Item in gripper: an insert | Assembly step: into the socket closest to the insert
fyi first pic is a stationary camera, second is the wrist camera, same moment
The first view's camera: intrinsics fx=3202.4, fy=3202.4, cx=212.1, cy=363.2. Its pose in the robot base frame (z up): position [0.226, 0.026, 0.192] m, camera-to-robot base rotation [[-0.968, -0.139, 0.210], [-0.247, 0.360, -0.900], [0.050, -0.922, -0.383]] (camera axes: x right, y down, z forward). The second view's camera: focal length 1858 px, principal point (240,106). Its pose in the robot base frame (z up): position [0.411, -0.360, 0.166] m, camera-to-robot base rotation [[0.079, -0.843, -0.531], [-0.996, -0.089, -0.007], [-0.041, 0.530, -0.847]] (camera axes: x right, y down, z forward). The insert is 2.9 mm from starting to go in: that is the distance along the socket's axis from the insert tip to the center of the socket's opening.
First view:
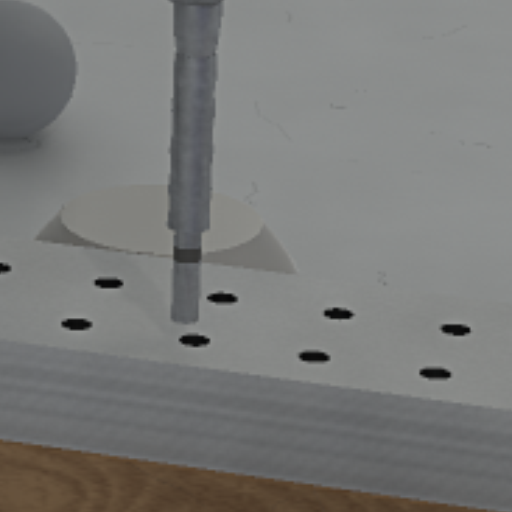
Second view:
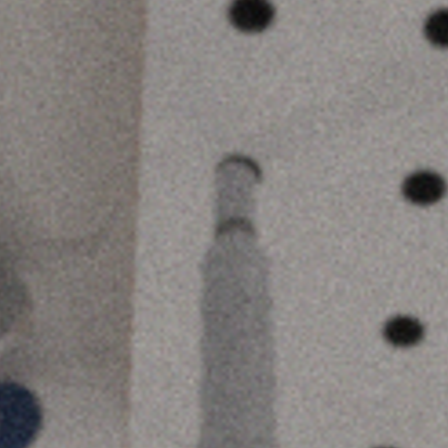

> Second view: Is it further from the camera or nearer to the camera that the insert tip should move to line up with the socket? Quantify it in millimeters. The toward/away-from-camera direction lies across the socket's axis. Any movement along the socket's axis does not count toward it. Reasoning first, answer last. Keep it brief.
The second view: leading end at (234,179), socket at (239,174)
The first view: leading end at (184,319), socket at (194,340)
Let g be the gap along the axis, d the offset away from the second view's camera, and s the offset to the right in the second view
s ≈ -0.4 mm
In the second view it looks 0.5 mm out along the axis: 0.56 g + 0.83 d = 0.5
In the first view it looks 2.7 mm out along the axis: 0.93 g - 0.08 d + 0.37 s = 2.7
Solving: g = 2.9 mm, d = -1.4 mm
Answer: 1.4 mm further
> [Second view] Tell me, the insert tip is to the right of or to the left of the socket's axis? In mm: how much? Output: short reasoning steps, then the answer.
Leading end at (234,179), socket at (239,174)
Gap along the axis ≈ 2.9 mm
Pushed straight in, it lands at (235,160)
Its miss has a component of 4.1 px to the left
Scale that way ≈ 11.34 px/mm
Offset = 4.1 / 11.34 = 0.4 mm
Answer: 0.4 mm left
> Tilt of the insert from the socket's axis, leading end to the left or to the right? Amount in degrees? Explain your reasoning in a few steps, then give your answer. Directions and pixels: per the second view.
Leading end at (234,179)
30 mm back along its center line: (238,403)
If it were straight, that would be at (216,408)
The difference has a component of 21.2 px to the right
At about 13.71 px/mm, that's 21.2 / 13.71 = 1.5 mm
Its back end leans asin(1.5 / 30) = 3° that way, so its leading end points to the left
Answer: 3° left
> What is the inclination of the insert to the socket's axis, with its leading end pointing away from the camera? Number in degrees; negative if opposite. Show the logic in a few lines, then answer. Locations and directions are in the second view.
Leading end at (234,179)
30 mm back along its center line: (238,403)
If it were straight, that would be at (216,408)
The difference has a component of 6.1 px nearer to the camera
At about 10.35 px/mm, that's 6.1 / 10.35 = 0.6 mm
Its back end leans asin(0.6 / 30) = 1° that way, so its leading end points further from the camera
Answer: 1
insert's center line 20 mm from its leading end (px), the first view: (190,176)
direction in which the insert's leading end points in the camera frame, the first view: [-0.04, 0.94, 0.33]
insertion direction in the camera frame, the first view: [-0.05, 0.92, 0.38]
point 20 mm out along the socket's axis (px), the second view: (228,314)
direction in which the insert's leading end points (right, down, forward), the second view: [-0.01, -0.52, 0.86]
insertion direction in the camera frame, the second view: [0.04, -0.53, 0.85]
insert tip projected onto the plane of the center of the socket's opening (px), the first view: (183,340)
